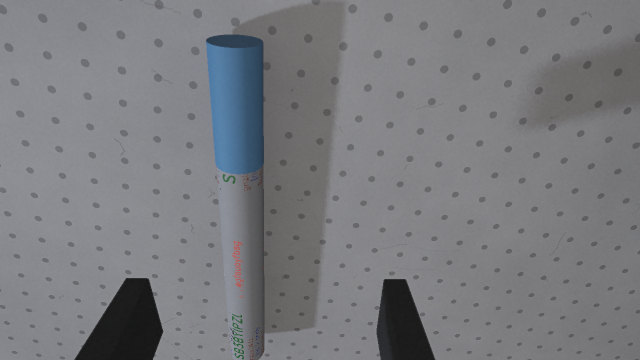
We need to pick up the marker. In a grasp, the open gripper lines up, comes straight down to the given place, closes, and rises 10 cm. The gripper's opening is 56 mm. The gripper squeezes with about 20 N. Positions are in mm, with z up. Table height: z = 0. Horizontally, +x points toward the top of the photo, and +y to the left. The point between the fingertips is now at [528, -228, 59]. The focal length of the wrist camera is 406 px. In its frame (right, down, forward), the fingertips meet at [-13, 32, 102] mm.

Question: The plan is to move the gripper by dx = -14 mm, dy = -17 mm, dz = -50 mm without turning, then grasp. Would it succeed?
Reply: No
